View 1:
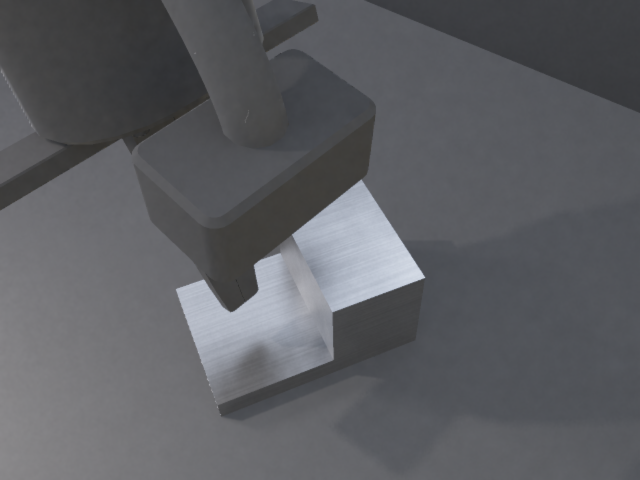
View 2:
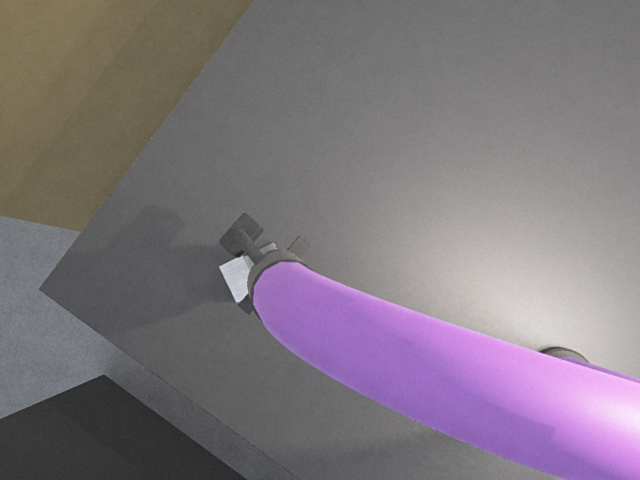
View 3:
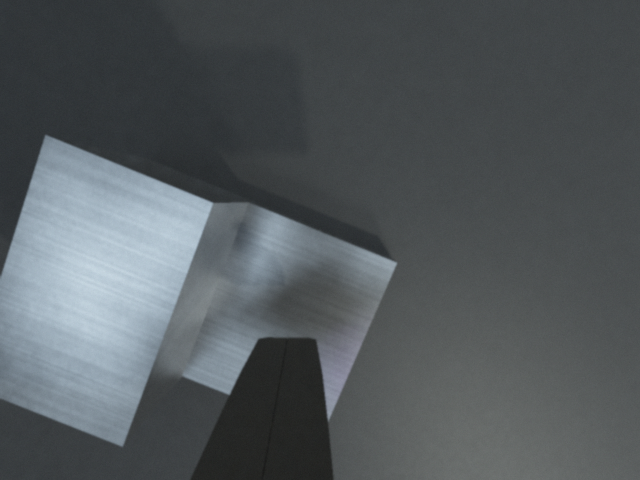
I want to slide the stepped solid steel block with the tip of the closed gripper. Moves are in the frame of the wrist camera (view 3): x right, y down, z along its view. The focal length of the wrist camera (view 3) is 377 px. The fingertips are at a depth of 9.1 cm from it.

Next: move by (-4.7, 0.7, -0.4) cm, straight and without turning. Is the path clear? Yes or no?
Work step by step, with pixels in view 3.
Path of the gripper's tip: (288, 343) to (82, 380)
Height above the table: 2.7 cm to 3.3 cm
After 2.0 cm, a finger hits the stepped solid steel block at (144, 386).
Answer: No

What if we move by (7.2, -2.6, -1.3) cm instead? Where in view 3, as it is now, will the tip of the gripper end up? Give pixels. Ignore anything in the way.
(629, 234)

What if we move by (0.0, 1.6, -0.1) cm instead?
(287, 413)

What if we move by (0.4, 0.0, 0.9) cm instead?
(305, 334)
